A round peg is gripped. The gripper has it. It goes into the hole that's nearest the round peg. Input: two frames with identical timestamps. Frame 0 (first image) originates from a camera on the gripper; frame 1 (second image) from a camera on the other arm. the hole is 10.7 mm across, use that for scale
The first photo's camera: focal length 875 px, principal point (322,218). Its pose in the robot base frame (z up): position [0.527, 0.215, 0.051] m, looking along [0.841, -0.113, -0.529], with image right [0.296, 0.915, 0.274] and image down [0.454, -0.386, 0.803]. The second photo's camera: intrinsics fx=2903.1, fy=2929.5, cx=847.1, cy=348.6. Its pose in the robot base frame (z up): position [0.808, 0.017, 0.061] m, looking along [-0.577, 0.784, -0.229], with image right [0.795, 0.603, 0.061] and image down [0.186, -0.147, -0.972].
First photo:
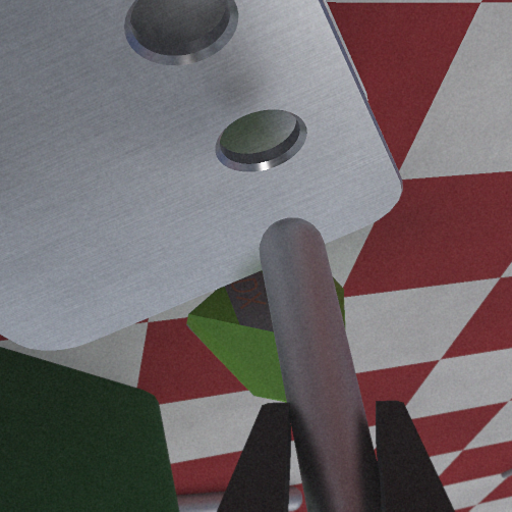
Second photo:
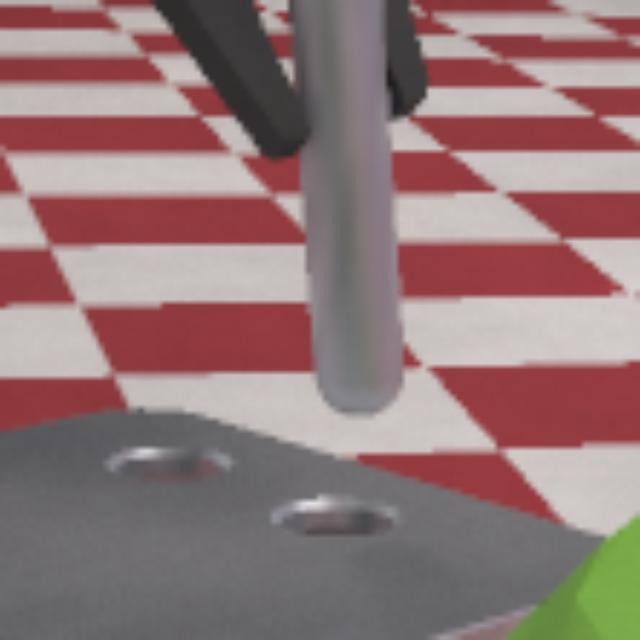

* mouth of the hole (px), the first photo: (261,142)
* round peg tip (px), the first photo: (286,224)
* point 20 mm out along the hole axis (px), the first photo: (301,271)
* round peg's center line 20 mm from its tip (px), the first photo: (316,366)
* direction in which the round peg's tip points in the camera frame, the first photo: [-0.20, -0.80, 0.56]
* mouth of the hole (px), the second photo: (337,516)
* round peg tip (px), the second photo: (362,414)
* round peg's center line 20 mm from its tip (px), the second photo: (348,199)
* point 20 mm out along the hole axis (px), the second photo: (342,306)
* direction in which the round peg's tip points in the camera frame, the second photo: [0.02, 0.97, 0.25]
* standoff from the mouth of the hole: 11 mm
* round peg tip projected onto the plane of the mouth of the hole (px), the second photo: (359,527)
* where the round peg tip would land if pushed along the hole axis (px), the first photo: (266,159)
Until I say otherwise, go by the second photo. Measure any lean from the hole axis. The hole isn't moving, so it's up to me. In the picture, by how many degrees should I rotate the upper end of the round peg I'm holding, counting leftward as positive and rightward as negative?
-5°
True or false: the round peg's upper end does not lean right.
true
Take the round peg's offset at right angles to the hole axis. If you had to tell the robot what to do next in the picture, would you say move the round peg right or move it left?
I'd say move it left.
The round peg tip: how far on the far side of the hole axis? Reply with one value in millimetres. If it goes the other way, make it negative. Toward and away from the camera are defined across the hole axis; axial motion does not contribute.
-3
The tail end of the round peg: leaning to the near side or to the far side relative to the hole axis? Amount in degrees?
0°
